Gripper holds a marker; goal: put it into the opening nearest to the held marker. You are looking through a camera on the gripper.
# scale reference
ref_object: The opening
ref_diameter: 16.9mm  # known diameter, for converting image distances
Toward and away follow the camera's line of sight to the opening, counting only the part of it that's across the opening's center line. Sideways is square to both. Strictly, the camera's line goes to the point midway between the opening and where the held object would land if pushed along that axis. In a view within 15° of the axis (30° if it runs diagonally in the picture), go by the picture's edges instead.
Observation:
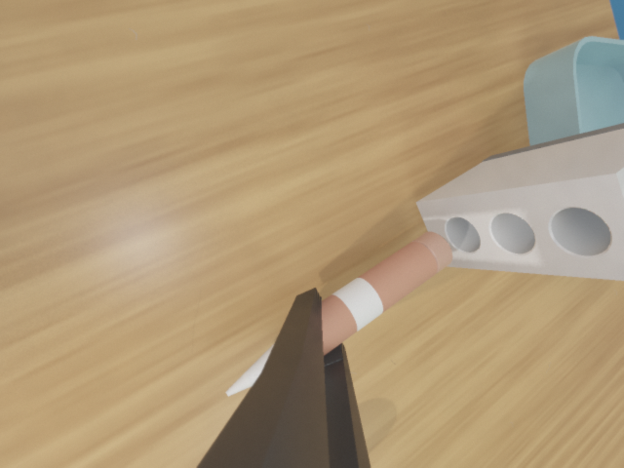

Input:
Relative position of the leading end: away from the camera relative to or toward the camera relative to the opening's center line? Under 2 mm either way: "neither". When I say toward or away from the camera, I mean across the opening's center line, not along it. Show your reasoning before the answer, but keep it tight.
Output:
Leading end at (438, 247), opening at (461, 235)
Gap along the axis ≈ 11.4 mm
Pushed straight in, it lands at (456, 235)
Its miss has a component of 4.1 px away from the camera
Scale that way ≈ 1.58 px/mm
Offset = 4.1 / 1.58 = 2.6 mm
Final answer: Away

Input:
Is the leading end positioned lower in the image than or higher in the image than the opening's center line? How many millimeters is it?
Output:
Higher, 1.4 mm

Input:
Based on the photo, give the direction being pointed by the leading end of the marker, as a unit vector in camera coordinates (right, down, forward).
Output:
[0.81, -0.46, 0.37]

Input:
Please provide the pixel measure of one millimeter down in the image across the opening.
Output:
2.4

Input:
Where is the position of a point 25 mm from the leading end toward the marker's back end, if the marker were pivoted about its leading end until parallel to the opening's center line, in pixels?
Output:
(395, 277)

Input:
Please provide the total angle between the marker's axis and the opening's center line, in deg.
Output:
1 deg
